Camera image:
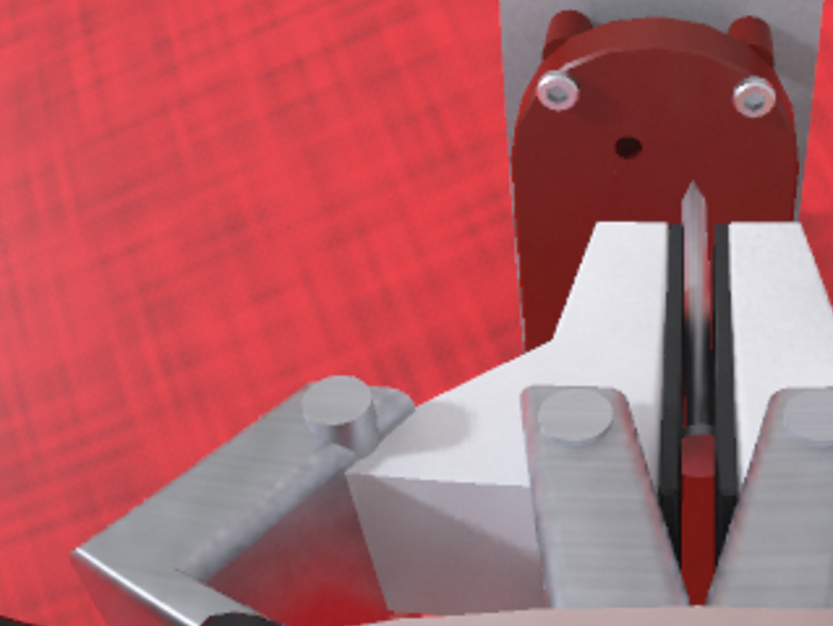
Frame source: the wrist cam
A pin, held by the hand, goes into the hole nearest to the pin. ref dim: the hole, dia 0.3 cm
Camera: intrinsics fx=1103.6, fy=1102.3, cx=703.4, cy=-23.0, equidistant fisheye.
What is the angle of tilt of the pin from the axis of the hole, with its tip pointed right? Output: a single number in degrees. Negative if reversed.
-1
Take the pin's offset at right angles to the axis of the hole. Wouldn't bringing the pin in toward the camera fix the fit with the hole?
No
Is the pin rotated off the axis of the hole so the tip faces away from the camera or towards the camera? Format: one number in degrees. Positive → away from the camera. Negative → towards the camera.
2
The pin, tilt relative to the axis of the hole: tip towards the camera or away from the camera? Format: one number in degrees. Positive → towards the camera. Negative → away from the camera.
-2
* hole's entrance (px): (628,148)
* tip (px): (693,182)
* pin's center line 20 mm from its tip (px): (697,318)
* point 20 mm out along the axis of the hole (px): (617,276)
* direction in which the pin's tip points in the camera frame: [-0.02, -0.42, 0.91]
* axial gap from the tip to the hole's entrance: 6.6 mm
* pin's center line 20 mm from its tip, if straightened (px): (692,323)
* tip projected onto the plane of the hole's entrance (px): (693,144)
